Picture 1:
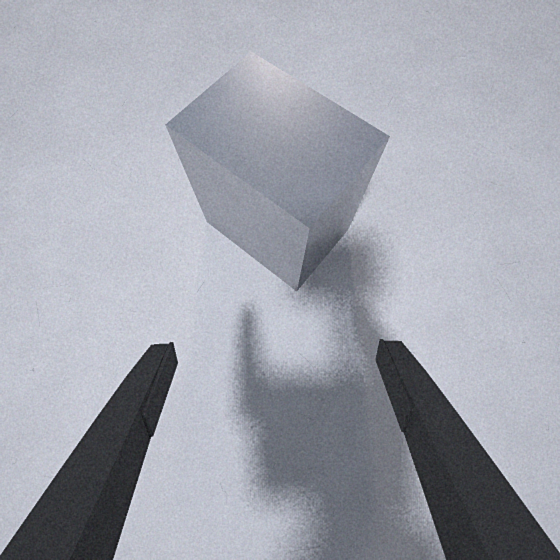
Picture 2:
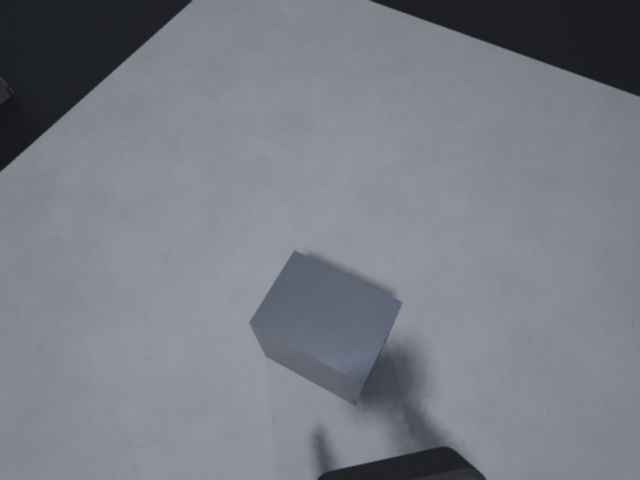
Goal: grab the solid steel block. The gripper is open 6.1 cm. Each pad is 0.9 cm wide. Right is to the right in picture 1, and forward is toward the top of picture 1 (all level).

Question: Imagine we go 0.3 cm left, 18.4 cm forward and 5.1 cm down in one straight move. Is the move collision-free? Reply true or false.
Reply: false
